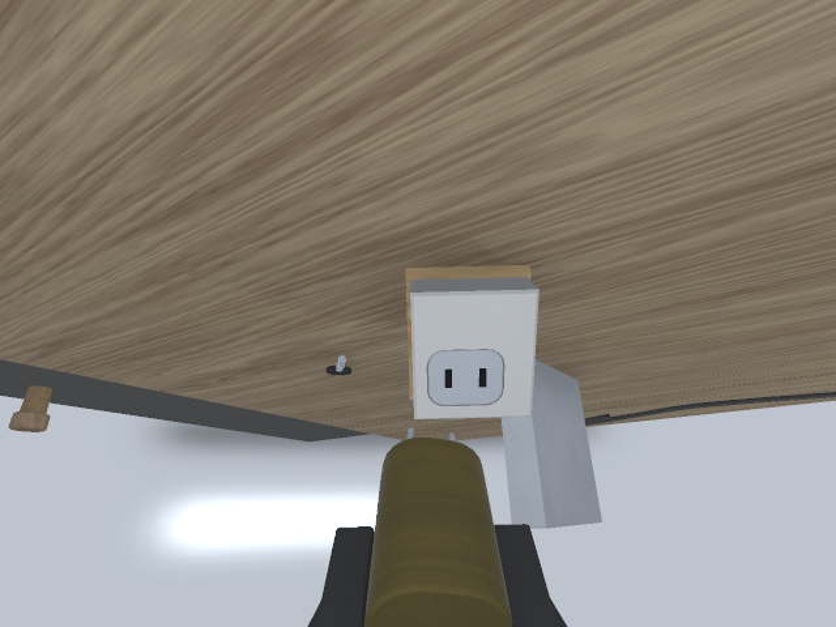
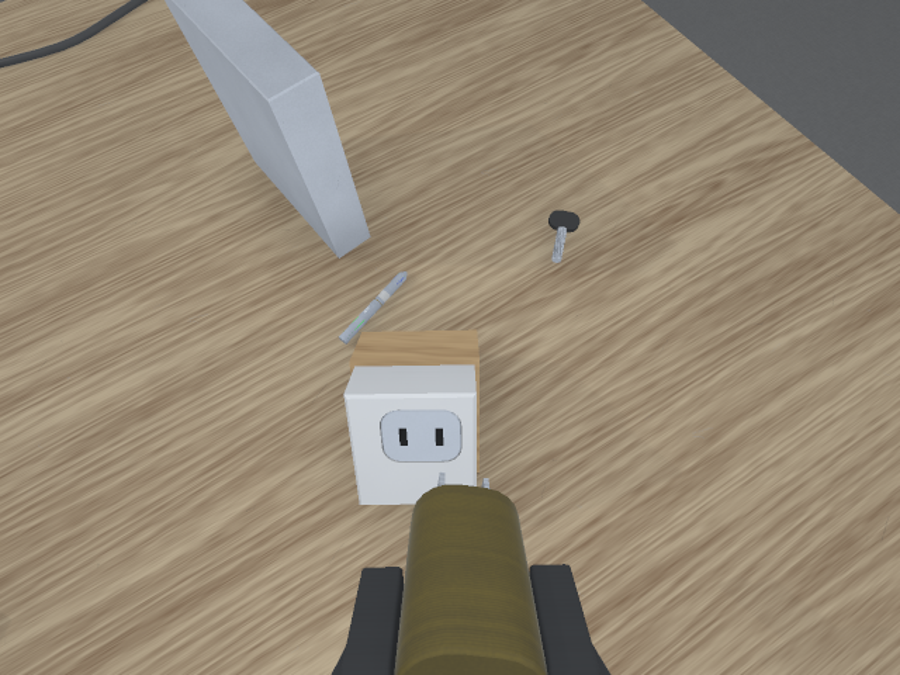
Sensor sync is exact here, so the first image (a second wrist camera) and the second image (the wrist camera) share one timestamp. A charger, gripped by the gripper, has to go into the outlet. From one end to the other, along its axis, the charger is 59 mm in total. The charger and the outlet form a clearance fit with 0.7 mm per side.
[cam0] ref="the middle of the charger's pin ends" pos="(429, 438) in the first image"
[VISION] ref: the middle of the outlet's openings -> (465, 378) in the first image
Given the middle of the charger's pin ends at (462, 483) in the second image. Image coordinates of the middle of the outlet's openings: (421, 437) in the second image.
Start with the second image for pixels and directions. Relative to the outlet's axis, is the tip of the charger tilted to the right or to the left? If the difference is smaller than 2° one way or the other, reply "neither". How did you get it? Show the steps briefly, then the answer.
Tip at (462, 483)
50 mm back along its center line: (468, 653)
If it were straight, that would be at (465, 665)
The difference has a component of 1.9 px to the right
At about 5.14 px/mm, that's 1.9 / 5.14 = 0.4 mm
Its rear end leans asin(0.4 / 50) = 0° that way
Final answer: neither
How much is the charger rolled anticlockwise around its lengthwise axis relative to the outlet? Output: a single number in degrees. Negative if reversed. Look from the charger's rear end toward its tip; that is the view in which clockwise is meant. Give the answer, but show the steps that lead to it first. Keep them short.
Across its tip, its midline runs from (438, 480) to (486, 486)
Matched to the outlet, that would run from (438, 483) to (486, 482)
So it's rolled about 10° clockwise
Final answer: -10
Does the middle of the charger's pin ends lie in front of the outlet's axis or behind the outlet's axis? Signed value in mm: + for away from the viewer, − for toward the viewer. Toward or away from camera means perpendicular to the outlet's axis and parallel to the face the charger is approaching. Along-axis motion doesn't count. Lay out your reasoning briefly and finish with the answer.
The second image: tip at (462, 483), outlet at (421, 437)
The first image: tip at (429, 438), outlet at (465, 378)
Let g be the gap along the axis, d the offset away from the second image's camera, and s the offset to the right in the second image
s ≈ 13.8 mm
In the second image it looks 11.9 mm out along the axis: 0.62 g + 0.79 d - 0.05 s = 11.9
In the first image it looks 15.2 mm out along the axis: 0.45 g - 0.85 d - 0.27 s = 15.2
Solving: g = 29.1 mm, d = -6.9 mm
Final answer: -6.9
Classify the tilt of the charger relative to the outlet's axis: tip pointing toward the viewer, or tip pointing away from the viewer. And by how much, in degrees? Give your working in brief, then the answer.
If it were straight, the charger would be seen about 43° from end-on
It's seen about 39° from end-on
Its rear end leans 43 - 39 = 4° toward the viewer, so its tip points away from the viewer
Final answer: Away, 4°
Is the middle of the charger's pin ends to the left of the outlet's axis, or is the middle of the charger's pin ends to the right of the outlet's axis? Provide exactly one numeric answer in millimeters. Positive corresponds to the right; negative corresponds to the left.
+13.8
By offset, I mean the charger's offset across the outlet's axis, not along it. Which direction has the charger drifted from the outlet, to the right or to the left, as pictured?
It has drifted to the right.
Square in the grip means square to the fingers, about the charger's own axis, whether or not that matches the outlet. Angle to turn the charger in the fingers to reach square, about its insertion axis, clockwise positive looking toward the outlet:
-10°
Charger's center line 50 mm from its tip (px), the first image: (435, 593)
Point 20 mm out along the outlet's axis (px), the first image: (472, 405)
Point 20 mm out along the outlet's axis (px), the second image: (416, 477)
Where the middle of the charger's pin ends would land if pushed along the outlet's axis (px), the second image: (461, 422)
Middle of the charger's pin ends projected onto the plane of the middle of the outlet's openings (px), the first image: (427, 393)
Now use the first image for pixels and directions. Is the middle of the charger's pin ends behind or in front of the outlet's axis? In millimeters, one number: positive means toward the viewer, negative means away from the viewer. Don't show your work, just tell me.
-3.9
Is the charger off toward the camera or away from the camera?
away from the camera
